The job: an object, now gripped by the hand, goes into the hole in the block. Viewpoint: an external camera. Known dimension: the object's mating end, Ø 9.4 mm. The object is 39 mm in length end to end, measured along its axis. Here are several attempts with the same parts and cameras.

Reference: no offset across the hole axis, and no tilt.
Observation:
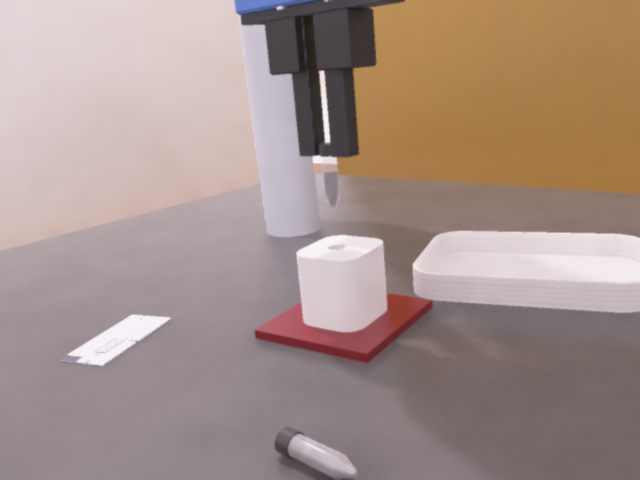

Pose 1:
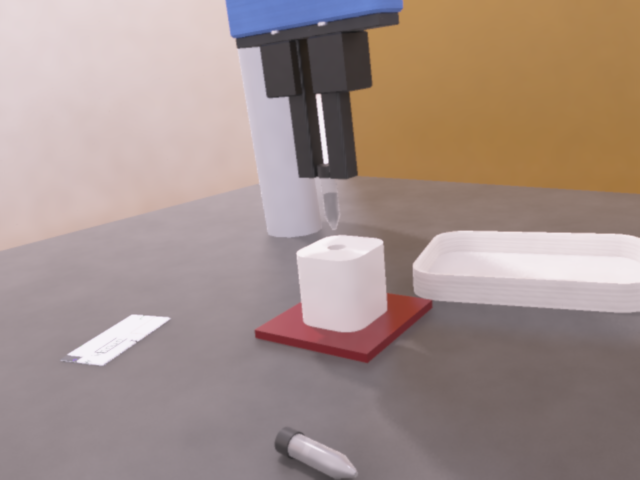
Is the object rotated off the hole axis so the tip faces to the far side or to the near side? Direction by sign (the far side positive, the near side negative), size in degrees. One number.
0
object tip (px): (334, 229)

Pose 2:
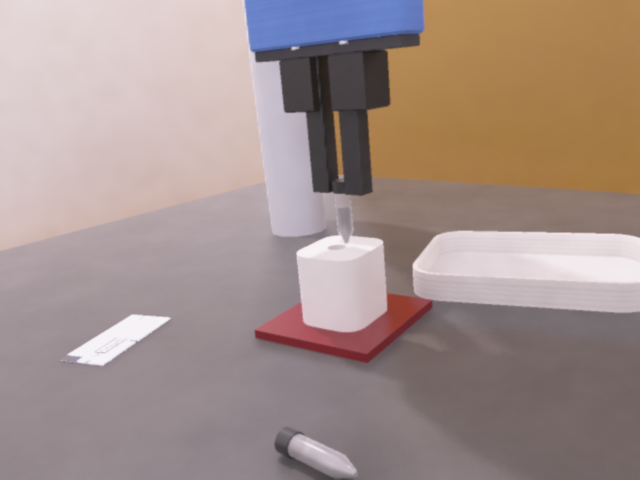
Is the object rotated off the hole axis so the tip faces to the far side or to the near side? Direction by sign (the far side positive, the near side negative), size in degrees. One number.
0
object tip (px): (346, 244)

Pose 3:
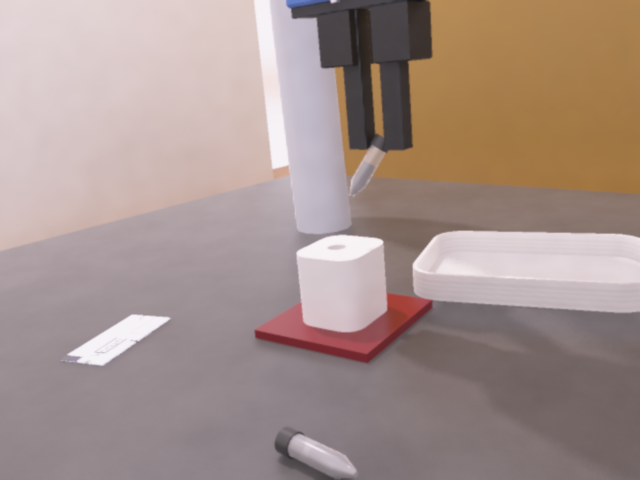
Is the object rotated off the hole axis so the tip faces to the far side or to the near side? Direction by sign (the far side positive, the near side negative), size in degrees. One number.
-2
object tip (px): (351, 195)

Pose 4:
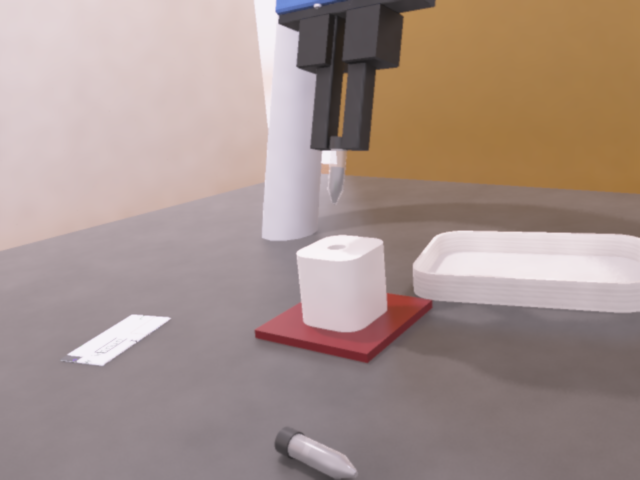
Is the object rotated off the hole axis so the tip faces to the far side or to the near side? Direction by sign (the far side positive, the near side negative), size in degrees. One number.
-13
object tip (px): (334, 204)

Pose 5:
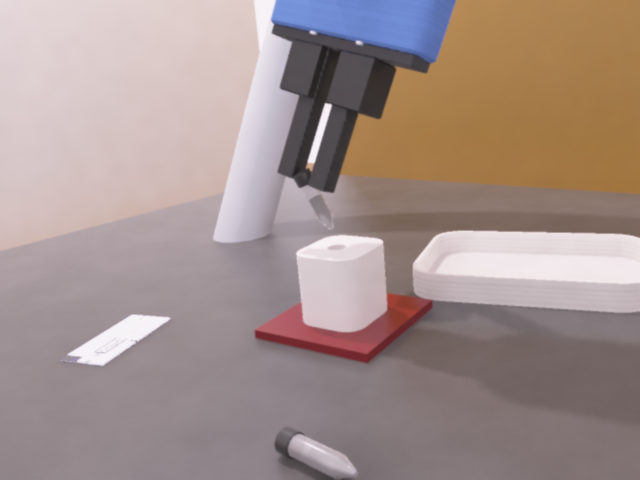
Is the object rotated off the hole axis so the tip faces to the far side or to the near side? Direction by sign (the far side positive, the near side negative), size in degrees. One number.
4
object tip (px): (331, 228)
